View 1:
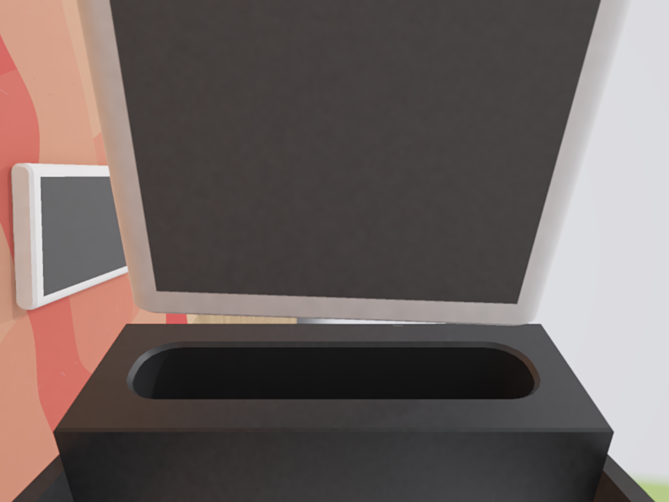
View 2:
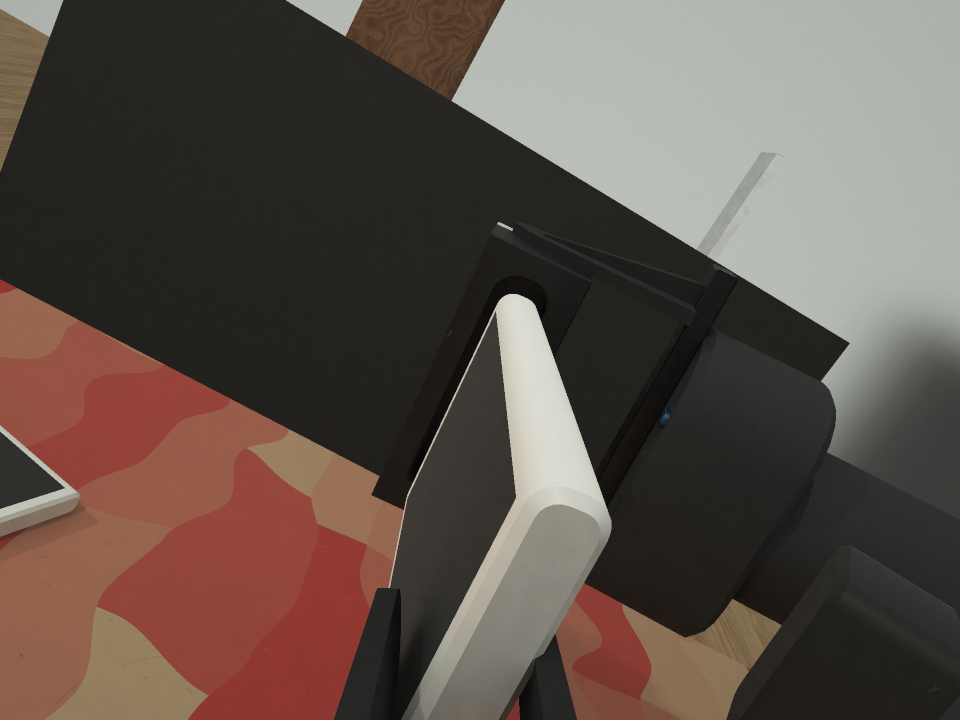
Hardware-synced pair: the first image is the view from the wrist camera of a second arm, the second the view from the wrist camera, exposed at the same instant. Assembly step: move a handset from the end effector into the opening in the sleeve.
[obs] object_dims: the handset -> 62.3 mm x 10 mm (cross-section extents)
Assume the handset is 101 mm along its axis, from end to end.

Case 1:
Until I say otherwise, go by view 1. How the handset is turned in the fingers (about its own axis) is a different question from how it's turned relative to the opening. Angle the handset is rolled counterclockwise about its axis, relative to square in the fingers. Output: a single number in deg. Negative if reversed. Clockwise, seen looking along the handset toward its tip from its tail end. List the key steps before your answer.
Across its tip, its midline runs from [147, 298] to [522, 311]
Square in the fingers, that would run from [137, 346] to [489, 273]
So it's rolled about 22° clockwise
So: -22
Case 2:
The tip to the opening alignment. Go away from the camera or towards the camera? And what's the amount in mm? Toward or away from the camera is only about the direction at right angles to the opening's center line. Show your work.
View 1: tip at [336, 305], opening at [333, 368]
View 2: tip at [469, 408], opening at [475, 395]
Let g be the gap along the axis, d the offset away from view 1's camera, and s the offset to the right in view 1
s ≈ 0.5 mm
In view 1 it looks 9.7 mm out along the axis: 0.79 g + 0.61 d = 9.7
In view 2 it looks -0.3 mm across the axis (right is positive): -0.99 d + 0.13 s = -0.3
Solving: g = 12.0 mm, d = 0.4 mm
So: towards, 0.4 mm
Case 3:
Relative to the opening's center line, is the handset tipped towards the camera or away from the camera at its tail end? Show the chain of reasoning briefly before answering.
Tip at [336, 305]
30 mm back along its center line: [346, 116]
If it were straight, that would be at [336, 111]
The difference has a component of 3.8 px towards the camera
At about 1.32 px/mm, that's 3.8 / 1.32 = 2.9 mm
Its tail end leans asin(2.9 / 30) = 6° that way, so its tip points away from the camera
So: towards
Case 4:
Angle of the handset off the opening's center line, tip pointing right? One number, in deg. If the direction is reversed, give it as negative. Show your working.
Tip at [336, 305]
30 mm back along its center line: [346, 116]
If it were straight, that would be at [336, 111]
The difference has a component of 9.7 px right
At about 7.64 px/mm, that's 9.7 / 7.64 = 1.3 mm
Its tail end leans asin(1.3 / 30) = 2° that way, so its tip points left
So: -2
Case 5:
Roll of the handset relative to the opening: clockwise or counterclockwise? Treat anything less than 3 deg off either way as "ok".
ok
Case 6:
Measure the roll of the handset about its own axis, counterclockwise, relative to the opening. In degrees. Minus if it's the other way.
0
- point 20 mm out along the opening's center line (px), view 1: [333, 260]
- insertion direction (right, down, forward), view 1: [0.00, 0.91, 0.42]
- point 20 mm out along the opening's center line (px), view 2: [466, 423]
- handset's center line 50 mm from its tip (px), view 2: [466, 506]
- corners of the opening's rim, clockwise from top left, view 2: [504, 271], [554, 294], [448, 506], [403, 485]
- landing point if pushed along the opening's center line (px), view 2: [474, 392]
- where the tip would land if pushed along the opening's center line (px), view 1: [336, 366]
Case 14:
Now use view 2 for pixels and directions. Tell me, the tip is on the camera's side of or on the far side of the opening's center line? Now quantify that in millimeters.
camera's side, 0.5 mm
